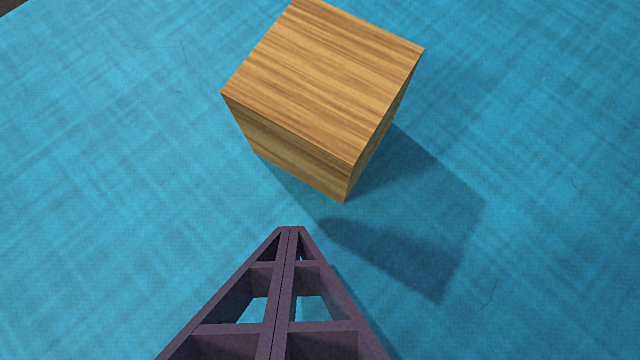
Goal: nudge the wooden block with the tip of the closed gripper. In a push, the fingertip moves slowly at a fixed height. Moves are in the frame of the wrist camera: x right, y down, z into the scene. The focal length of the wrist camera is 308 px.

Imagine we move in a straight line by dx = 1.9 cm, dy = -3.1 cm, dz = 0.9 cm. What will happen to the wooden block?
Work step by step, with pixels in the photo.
The push goes from (291, 238) to (347, 146).
In the photo, it goes mostly up.
The center of mass is at (324, 110). Projected to the push's height, it's at (324, 124).
The push's line passes right of the center of mass.
Pushing up, right of the center of mass, turns it counterclockwise.
Answer: It slides, and turns counterclockwise by about 30° (seen from above).

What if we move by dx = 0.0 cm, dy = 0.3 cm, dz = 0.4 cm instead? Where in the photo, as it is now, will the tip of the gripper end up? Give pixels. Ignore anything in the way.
(291, 246)

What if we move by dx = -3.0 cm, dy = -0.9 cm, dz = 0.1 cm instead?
(201, 211)

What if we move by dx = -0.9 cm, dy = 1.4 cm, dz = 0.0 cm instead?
(264, 282)

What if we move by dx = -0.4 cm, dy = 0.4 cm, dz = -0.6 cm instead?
(277, 256)
